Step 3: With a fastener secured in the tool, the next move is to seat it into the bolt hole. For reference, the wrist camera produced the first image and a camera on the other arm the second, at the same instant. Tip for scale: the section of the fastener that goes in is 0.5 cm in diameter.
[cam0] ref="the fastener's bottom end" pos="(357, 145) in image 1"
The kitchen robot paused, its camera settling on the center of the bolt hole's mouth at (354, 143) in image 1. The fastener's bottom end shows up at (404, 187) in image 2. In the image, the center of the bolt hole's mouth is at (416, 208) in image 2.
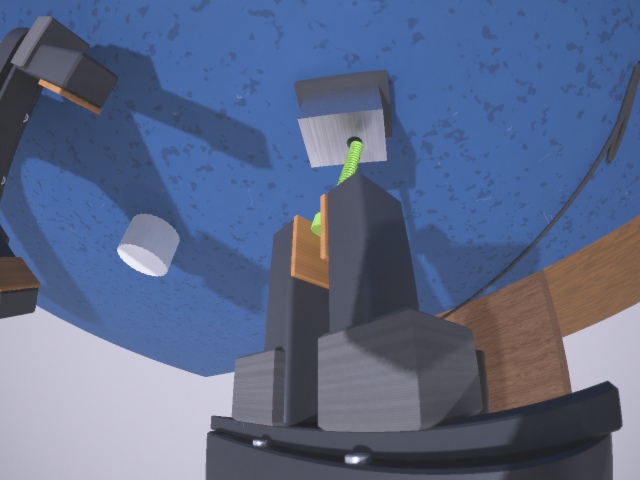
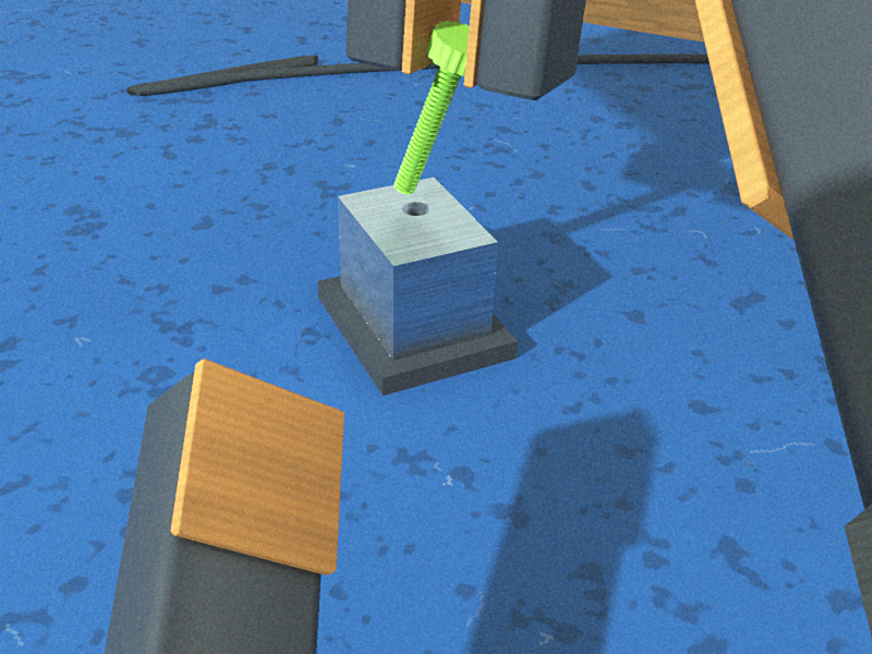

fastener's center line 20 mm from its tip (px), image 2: (433, 113)
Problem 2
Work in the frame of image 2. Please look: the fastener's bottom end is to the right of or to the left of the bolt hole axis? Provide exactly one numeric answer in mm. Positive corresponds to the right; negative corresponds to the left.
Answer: -3
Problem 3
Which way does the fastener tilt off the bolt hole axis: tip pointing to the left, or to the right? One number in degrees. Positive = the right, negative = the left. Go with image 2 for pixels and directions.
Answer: -17
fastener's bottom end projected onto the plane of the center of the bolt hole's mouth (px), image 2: (404, 208)
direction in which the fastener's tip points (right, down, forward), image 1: [0.29, -0.89, 0.36]
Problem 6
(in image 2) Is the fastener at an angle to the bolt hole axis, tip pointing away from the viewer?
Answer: yes
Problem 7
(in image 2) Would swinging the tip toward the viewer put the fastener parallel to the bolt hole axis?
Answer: yes
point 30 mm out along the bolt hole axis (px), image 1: (354, 195)
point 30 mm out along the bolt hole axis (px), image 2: (418, 79)
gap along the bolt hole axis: 5 mm
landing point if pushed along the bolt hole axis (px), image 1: (357, 137)
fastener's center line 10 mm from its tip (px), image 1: (350, 165)
